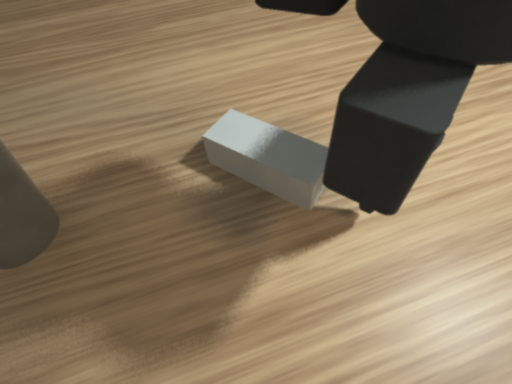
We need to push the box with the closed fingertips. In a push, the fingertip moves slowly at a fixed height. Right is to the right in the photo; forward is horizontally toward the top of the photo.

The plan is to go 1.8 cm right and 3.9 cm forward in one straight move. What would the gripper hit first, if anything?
Nothing
